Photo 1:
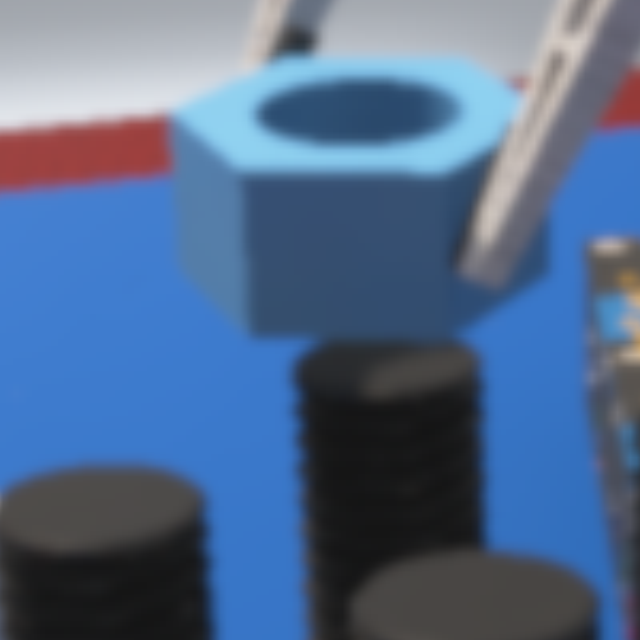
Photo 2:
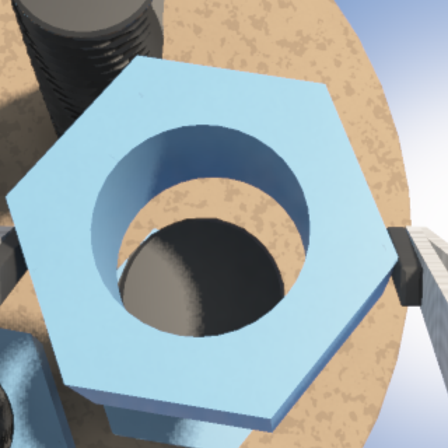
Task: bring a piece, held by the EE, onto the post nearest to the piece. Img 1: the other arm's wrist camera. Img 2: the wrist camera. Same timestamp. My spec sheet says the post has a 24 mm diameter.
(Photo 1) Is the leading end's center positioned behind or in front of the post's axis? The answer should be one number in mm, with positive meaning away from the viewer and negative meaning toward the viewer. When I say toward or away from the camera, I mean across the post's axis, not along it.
-0.8
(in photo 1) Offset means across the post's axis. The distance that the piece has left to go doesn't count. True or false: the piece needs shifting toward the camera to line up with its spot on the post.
False
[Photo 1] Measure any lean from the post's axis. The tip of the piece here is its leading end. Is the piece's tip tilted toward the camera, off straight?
No.
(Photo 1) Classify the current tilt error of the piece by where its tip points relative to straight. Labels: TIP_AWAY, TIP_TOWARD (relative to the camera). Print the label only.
TIP_AWAY
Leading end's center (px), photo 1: [363, 273]
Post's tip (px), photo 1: [387, 358]
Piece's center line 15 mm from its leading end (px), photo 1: [360, 154]
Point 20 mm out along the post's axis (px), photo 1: [380, 197]
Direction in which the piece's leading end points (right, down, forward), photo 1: [0.02, 0.95, 0.33]
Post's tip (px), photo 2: [202, 298]
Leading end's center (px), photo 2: [211, 267]
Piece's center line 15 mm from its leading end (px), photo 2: [203, 239]
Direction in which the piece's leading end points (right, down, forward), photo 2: [0.00, 0.31, 0.95]
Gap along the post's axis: 10.9 mm
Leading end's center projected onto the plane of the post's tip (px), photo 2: [208, 280]
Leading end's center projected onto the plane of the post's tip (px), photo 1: [367, 361]
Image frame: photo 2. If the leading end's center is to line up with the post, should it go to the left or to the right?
Left
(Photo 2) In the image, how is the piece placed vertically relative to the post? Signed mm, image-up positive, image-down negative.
+2.4 mm
